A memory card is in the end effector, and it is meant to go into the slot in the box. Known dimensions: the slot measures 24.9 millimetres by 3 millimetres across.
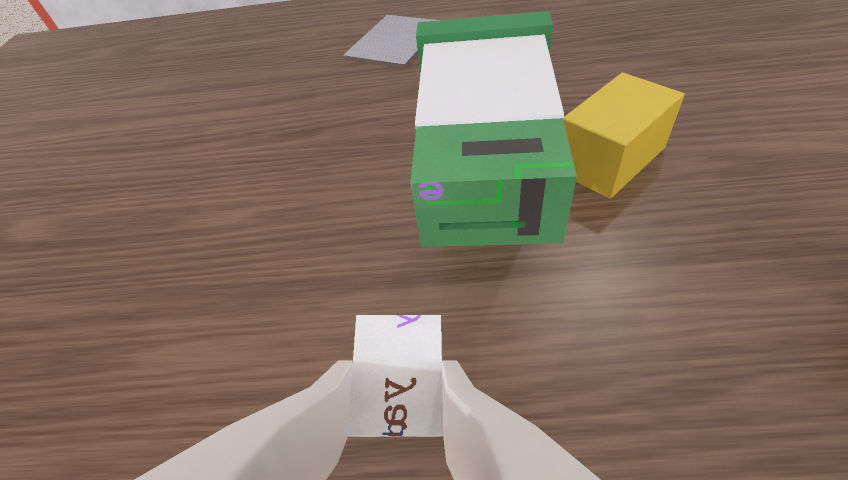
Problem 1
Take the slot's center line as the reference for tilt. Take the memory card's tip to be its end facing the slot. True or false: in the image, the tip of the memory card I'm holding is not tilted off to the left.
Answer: False
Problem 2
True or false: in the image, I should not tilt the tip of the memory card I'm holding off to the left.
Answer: True
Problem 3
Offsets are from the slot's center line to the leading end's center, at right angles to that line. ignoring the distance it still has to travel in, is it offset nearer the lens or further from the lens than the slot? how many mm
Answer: further from the lens, 15 mm
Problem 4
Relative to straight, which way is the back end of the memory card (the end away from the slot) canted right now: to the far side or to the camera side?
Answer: Far side
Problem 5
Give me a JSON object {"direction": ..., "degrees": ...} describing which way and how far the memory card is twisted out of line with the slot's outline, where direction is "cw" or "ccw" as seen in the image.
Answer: {"direction": "cw", "degrees": 7}
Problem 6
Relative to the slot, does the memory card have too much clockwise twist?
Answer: Yes.
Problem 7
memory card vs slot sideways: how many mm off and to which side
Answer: 23 mm, left
